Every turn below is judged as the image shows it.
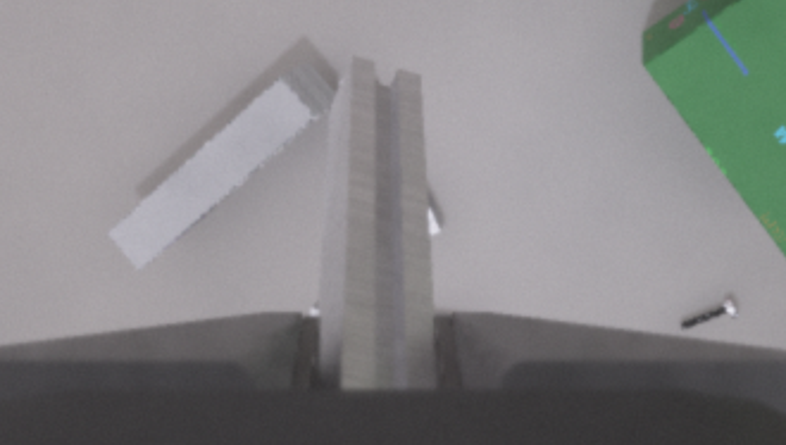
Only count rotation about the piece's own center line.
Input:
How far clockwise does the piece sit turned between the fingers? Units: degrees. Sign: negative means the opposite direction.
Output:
19
